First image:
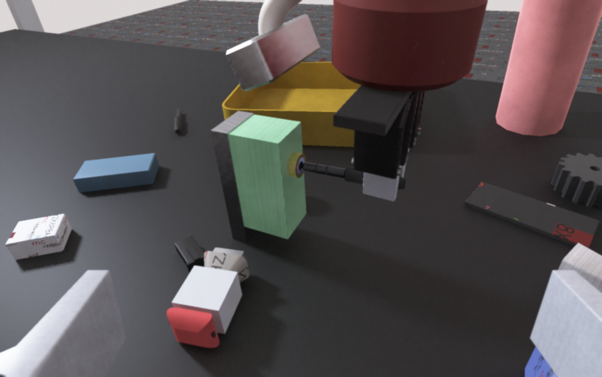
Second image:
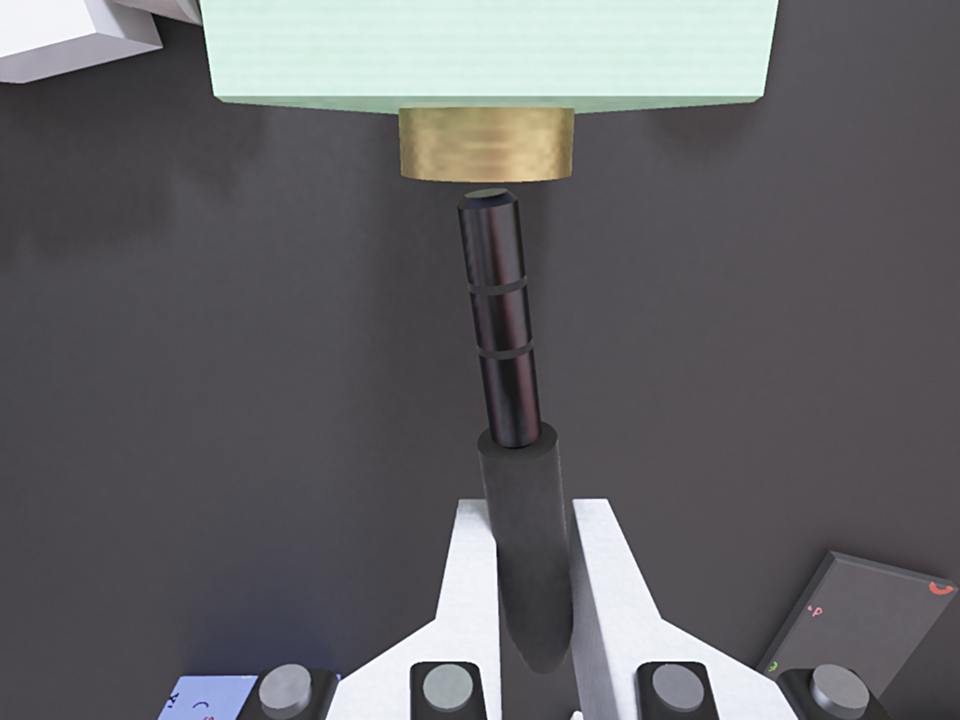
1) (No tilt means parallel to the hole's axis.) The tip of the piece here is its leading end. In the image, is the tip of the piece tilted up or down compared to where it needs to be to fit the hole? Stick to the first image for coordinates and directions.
down
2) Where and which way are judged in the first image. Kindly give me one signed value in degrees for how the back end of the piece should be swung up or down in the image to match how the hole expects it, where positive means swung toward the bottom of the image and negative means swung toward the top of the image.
+2°
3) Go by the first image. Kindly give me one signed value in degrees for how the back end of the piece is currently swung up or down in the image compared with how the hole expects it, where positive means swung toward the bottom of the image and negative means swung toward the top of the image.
-2°
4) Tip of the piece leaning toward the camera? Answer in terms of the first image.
Yes
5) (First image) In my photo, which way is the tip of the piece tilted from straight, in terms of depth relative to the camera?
Toward the camera
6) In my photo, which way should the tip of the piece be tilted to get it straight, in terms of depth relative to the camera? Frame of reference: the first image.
Away from the camera
